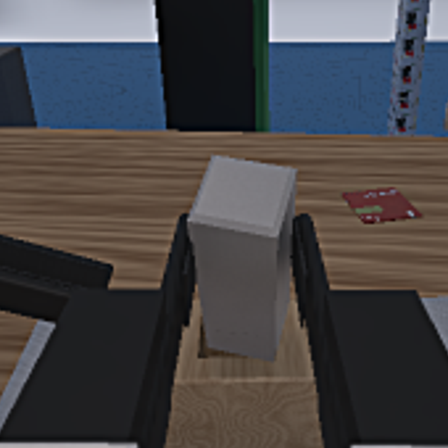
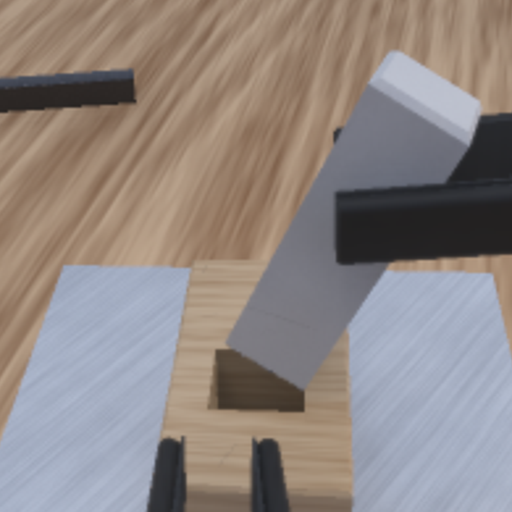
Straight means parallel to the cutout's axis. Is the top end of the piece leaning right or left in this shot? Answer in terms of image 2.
Right.
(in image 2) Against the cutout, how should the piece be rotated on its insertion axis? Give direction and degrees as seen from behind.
Anticlockwise 15°
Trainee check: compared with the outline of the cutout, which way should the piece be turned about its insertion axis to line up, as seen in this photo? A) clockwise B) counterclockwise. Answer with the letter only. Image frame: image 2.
B
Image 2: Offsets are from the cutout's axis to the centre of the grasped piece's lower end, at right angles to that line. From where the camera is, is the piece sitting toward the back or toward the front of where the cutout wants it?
back
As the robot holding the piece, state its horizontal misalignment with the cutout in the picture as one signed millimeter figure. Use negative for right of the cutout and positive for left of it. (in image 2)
-3 mm
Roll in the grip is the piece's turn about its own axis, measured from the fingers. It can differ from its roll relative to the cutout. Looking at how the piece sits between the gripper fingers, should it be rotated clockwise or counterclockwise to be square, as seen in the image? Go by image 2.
Counterclockwise
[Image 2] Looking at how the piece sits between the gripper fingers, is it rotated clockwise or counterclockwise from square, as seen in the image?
Clockwise
